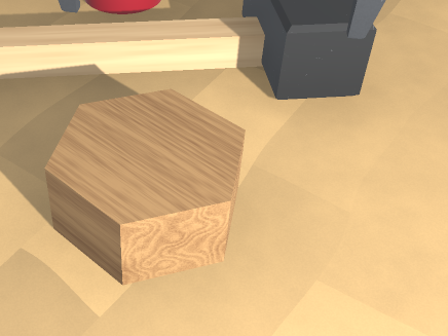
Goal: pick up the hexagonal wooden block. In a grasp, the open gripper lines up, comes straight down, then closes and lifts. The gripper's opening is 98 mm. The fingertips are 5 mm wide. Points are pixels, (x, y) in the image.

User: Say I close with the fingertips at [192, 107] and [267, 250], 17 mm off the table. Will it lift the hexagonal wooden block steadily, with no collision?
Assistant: No
